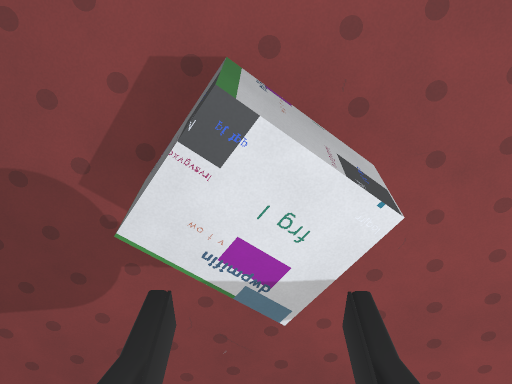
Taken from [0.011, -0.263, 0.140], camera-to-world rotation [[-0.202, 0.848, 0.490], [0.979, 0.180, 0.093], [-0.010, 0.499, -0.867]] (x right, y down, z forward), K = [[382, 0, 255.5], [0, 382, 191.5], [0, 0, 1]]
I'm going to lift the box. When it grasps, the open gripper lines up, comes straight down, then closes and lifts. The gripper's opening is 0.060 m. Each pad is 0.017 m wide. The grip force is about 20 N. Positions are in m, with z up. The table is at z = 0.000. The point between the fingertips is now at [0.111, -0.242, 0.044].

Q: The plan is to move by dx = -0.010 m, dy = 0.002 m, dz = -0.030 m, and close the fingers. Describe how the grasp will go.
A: A finger hits the box on the way in.

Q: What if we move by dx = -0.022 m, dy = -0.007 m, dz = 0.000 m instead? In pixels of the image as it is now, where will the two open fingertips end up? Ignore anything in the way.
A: [157, 256] and [344, 257]

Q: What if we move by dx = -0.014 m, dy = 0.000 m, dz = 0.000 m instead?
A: [178, 279] and [357, 280]

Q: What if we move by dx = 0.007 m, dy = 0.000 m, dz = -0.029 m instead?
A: [185, 267] and [326, 267]

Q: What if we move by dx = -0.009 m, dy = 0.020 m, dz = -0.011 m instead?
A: [237, 277] and [400, 277]
